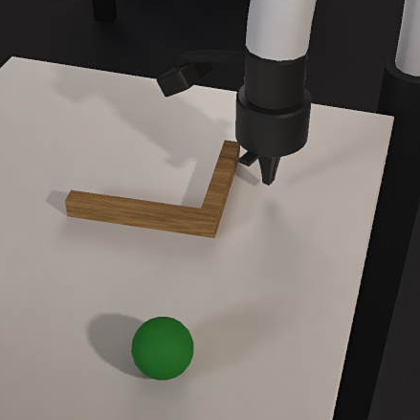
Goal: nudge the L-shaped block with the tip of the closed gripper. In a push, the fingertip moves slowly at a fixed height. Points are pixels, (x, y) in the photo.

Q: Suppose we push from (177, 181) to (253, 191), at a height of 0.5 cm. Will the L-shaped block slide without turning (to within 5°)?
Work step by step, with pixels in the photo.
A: In the photo, it goes mostly right.
The center of mass is at (177, 199).
The push's line passes above the center of mass.
Pushing right, above the center of mass, turns it clockwise.
Answer: No
